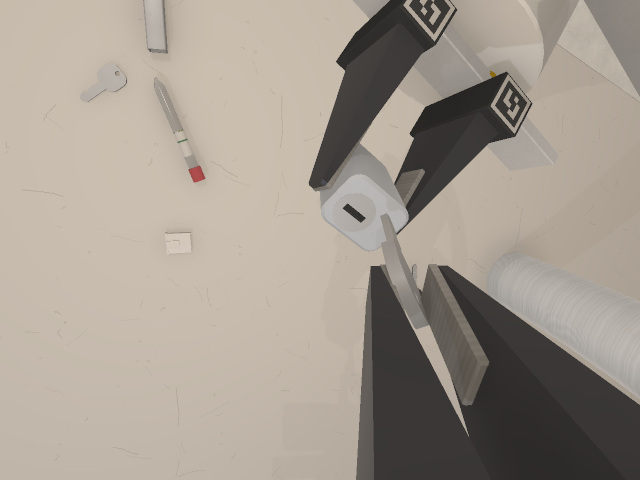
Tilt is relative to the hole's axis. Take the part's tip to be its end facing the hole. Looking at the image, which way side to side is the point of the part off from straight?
Right

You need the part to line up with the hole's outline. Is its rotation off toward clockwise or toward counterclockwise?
It's off toward clockwise.

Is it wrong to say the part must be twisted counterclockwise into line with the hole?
No

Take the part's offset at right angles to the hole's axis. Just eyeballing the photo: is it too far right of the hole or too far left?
It's too far right.

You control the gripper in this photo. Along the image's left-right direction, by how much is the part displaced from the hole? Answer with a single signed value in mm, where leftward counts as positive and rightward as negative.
-9 mm

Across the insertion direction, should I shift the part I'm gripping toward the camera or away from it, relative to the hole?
I should shift it toward the camera.

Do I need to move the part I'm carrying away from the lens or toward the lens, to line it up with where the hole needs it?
I need to move it toward the lens.

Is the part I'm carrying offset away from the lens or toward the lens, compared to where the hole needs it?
It's offset away from the lens.

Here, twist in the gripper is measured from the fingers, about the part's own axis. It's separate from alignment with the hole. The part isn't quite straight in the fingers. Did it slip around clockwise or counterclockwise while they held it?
It slipped around counterclockwise, 29 degrees.

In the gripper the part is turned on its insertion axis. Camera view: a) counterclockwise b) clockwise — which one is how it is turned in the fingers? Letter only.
a

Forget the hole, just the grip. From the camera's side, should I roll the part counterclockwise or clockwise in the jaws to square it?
clockwise
